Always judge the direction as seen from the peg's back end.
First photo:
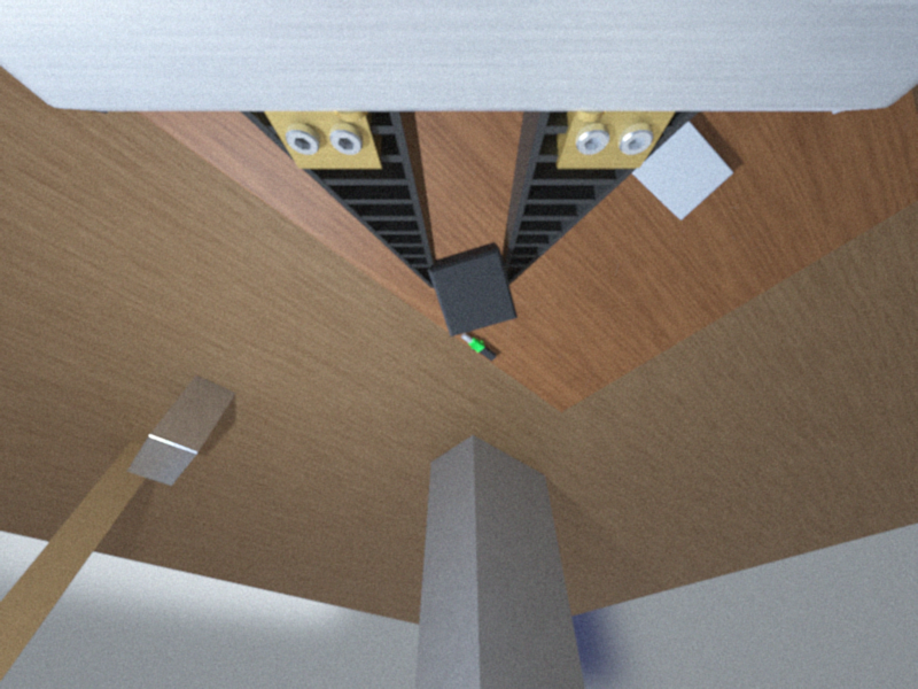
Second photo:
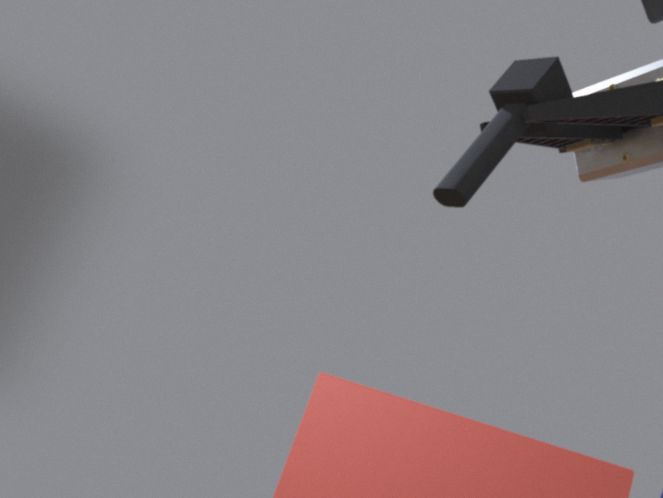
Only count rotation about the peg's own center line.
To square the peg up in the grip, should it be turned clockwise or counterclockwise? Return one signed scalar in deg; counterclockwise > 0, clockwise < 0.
-17
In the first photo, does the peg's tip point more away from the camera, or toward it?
away
